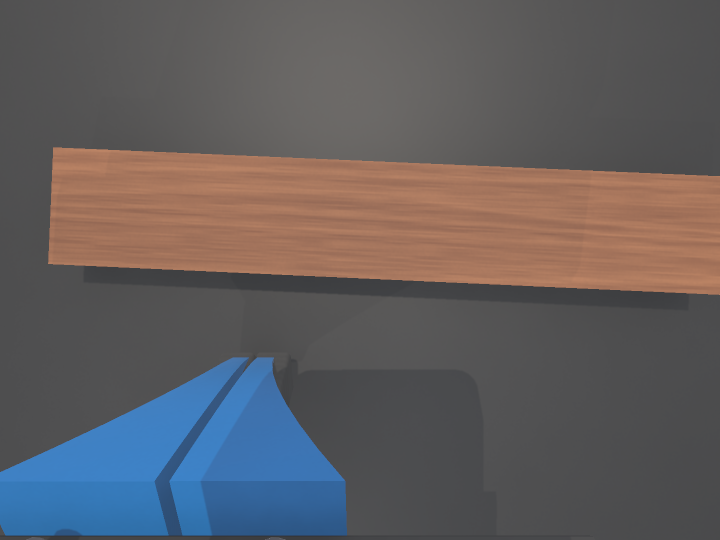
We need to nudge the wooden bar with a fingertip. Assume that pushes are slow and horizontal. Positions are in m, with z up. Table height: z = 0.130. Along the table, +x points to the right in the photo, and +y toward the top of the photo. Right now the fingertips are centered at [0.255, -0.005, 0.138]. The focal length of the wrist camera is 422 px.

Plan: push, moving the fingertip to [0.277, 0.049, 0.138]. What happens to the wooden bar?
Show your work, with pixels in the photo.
The push goes from [258, 371] to [334, 180].
In the photo, it goes mostly up.
The center of mass is at [385, 223].
The push's line passes left of the center of mass.
Pushing up, left of the center of mass, turns it clockwise.
Answer: It slides, and turns clockwise by about 15° (seen from above).

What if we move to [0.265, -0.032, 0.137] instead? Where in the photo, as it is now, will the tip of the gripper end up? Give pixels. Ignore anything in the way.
[294, 468]
